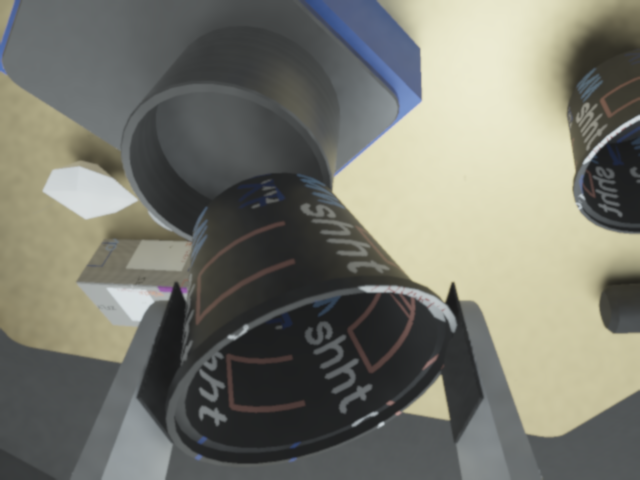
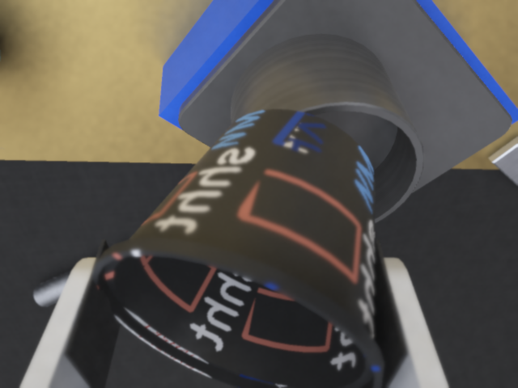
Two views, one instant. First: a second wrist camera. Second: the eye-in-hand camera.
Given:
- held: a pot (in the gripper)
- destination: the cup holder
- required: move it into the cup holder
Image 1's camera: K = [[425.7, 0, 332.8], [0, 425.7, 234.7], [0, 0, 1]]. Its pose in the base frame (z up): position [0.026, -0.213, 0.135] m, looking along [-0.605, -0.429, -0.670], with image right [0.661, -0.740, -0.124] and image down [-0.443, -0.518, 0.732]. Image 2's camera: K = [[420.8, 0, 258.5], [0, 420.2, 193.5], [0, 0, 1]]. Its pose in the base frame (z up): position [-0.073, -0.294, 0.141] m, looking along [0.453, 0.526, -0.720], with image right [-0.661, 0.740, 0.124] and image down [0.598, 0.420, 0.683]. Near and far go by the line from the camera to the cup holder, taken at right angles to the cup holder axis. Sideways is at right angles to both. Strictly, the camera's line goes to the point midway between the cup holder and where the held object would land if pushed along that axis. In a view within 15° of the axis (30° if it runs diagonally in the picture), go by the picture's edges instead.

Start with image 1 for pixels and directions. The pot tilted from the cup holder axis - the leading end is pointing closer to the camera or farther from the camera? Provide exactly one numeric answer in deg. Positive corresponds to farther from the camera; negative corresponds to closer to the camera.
10
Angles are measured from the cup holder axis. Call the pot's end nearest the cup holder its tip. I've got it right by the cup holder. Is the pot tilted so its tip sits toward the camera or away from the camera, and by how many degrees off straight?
Tip away from the camera, 10°
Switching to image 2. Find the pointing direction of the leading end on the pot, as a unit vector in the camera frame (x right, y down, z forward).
[0.32, -0.72, 0.62]
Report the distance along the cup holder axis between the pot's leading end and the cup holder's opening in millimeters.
6.6 mm
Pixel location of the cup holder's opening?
[328, 182]
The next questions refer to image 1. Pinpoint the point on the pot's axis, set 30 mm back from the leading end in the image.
[311, 351]
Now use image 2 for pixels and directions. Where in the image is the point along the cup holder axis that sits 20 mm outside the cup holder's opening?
[345, 251]
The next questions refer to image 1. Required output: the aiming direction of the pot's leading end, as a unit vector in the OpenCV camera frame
[-0.32, -0.63, 0.71]
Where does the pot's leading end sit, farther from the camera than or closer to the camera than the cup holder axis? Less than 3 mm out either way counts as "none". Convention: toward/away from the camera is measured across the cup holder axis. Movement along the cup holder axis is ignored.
Farther
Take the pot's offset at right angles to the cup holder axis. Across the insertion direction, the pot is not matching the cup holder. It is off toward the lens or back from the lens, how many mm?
Back from the lens, 5.5 mm.
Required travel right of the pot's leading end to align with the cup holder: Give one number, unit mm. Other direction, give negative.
-12.6
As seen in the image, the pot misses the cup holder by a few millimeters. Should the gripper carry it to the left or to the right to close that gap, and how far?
To the left, 12.6 mm
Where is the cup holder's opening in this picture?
[228, 183]
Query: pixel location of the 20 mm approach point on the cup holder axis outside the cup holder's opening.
[201, 249]
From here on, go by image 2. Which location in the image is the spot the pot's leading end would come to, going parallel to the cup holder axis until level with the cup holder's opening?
[289, 154]
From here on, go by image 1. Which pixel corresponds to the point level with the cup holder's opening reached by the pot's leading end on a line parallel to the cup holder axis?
[277, 218]
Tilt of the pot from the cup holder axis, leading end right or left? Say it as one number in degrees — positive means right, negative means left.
-20
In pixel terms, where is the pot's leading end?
[272, 238]
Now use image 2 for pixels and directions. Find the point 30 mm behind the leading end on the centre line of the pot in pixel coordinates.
[244, 299]
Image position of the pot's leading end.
[293, 175]
